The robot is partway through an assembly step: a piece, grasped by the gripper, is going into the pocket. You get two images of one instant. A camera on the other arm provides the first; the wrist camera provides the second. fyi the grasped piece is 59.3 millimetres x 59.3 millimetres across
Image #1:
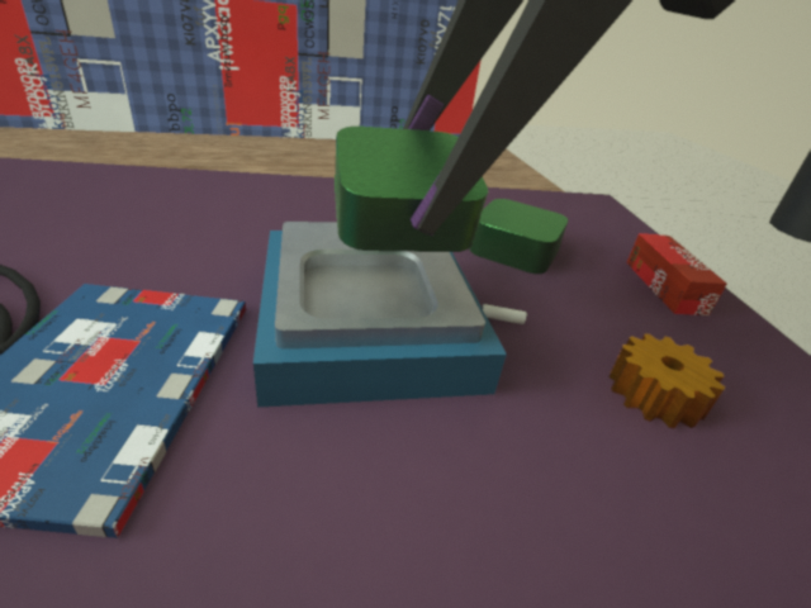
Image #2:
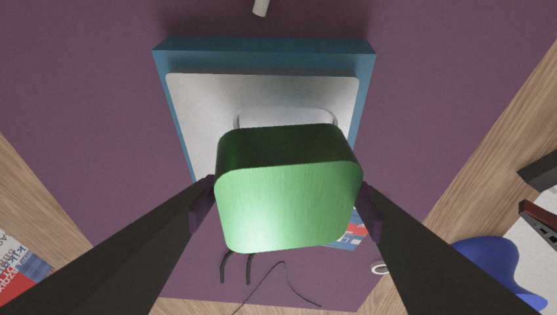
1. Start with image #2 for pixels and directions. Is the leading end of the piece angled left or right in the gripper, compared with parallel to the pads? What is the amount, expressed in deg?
left, 10°
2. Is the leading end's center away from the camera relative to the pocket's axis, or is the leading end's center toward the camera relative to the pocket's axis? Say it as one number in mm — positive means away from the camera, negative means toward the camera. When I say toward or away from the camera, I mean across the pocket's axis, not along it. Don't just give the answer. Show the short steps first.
Image #2: leading end at (281, 173), pocket at (284, 149)
Image #1: leading end at (401, 211), pocket at (366, 280)
Let g be the gap along the axis, d the offset away from image #2's camera, and s the offset to the right in image #2
s ≈ -1.1 mm
In image #2 it looks 12.3 mm out along the axis: 0.63 g + 0.77 d = 12.3
In image #1 it looks 32.5 mm out along the axis: 0.85 g - 0.06 d - 0.52 s = 32.5
Solving: g = 36.6 mm, d = -14.0 mm
Answer: -14.0
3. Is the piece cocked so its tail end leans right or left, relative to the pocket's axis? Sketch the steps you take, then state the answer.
Leading end at (281, 173)
20 mm back along its center line: (287, 204)
If it were straight, that would be at (279, 204)
The difference has a component of 7.7 px right
At about 2.2 px/mm, that's 7.7 / 2.2 = 3.5 mm
Its tail end leans asin(3.5 / 20) = 10° that way, so its leading end points left
Answer: right
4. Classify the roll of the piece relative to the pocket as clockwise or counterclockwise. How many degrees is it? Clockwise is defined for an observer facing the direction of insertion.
clockwise, 1°
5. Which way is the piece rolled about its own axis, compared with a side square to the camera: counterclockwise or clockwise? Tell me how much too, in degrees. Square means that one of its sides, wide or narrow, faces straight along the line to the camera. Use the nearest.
clockwise, 9°
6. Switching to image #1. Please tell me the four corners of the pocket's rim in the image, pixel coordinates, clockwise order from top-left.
(304, 250), (413, 251), (438, 314), (304, 317)
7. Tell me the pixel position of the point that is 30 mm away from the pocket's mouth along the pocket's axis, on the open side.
(370, 224)
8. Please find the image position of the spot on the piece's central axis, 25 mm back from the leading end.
(408, 161)
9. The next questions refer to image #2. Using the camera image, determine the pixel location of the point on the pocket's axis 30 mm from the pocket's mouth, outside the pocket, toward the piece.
(282, 183)
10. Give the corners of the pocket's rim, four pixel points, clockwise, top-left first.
(233, 108), (337, 111), (325, 182), (243, 179)
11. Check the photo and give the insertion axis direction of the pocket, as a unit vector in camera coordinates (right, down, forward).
[0.05, -0.66, 0.75]
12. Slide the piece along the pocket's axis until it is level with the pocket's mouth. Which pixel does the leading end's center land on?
(283, 132)
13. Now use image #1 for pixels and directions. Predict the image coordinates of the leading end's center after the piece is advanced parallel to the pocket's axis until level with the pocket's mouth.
(394, 279)
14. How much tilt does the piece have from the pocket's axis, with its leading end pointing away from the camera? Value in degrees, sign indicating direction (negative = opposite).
10
